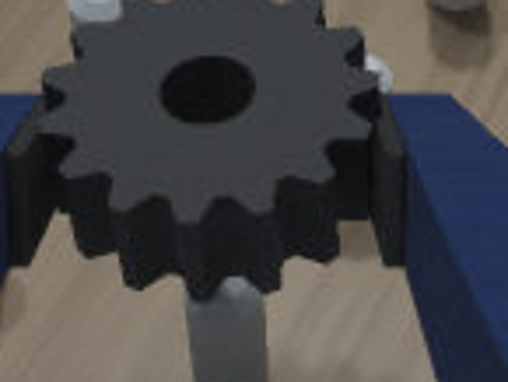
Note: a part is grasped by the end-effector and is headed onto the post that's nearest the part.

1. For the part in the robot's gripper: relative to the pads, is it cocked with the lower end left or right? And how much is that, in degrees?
Right, 4 degrees
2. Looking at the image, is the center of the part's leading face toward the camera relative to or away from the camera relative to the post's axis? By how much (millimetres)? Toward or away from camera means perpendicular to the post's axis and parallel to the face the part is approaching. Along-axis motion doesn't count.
Toward, 2.6 mm
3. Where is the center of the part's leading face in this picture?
[218, 171]
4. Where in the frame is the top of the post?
[222, 280]
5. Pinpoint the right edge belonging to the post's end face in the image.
[247, 278]
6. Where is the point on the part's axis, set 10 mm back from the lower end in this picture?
[209, 107]
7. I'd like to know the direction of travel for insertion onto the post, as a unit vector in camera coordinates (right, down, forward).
[0.04, 0.69, 0.73]
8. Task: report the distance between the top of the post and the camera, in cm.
19.7 cm
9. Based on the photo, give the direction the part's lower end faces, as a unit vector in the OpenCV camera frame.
[0.07, 0.68, 0.73]
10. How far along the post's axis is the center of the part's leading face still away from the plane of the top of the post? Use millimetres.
22.3 mm
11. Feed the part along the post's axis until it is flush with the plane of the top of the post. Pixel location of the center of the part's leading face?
[228, 297]
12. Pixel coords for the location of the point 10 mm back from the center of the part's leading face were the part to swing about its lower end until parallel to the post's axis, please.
[213, 107]
